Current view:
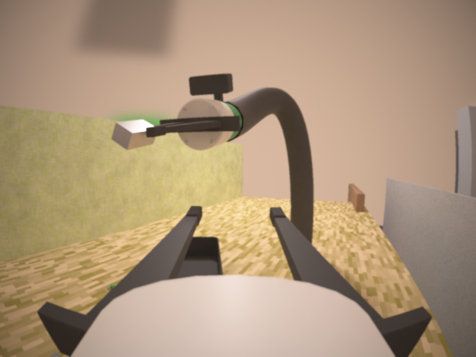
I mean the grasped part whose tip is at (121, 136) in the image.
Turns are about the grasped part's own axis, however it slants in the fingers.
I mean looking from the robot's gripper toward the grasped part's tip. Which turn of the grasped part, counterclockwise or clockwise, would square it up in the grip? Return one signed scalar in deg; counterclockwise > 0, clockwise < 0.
-28.6
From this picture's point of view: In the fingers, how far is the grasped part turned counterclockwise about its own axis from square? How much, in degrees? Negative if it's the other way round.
-28.6
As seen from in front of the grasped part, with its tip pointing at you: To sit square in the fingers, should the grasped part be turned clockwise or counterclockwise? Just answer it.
Counterclockwise
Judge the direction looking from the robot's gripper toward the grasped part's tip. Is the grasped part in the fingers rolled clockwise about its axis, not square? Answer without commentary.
No
